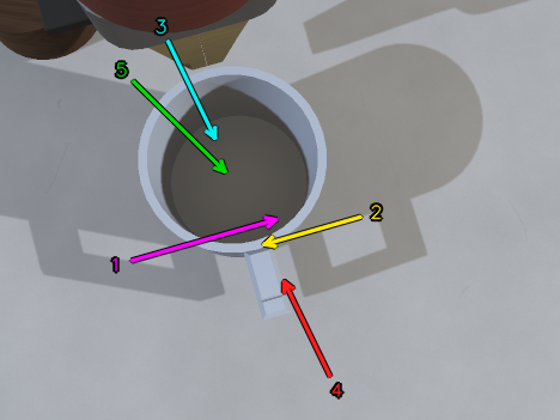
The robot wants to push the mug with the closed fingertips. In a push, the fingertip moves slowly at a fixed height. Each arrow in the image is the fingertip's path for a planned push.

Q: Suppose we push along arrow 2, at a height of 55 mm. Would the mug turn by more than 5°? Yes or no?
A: Yes
